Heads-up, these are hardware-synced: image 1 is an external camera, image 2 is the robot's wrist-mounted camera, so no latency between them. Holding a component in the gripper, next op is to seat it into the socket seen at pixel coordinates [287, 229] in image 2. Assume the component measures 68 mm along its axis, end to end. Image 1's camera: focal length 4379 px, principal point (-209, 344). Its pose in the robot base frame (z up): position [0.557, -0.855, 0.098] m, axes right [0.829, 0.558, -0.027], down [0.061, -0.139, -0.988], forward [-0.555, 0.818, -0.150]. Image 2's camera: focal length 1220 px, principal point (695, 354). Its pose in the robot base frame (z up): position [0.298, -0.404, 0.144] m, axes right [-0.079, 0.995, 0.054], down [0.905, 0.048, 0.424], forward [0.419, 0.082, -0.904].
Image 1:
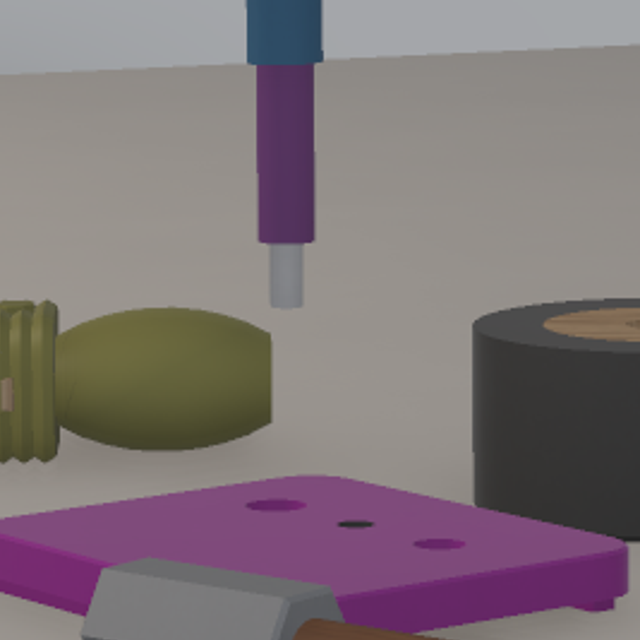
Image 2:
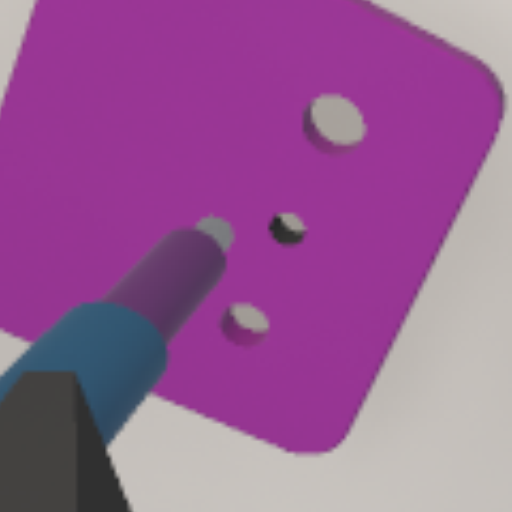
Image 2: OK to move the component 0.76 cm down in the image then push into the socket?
Yes. It's already straight, so go ahead.
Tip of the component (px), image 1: (286, 306)
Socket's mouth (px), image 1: (355, 524)
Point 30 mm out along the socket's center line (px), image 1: (353, 245)
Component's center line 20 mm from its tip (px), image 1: (285, 119)
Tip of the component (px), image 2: (215, 233)
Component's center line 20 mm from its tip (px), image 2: (141, 315)
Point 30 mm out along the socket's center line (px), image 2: (208, 334)
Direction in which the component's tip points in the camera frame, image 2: [-0.05, -0.43, 0.90]
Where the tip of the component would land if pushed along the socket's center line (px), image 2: (276, 165)
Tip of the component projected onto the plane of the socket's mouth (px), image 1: (289, 519)
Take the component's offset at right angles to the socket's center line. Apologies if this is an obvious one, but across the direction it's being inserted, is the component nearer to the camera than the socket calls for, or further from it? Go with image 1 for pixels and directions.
further
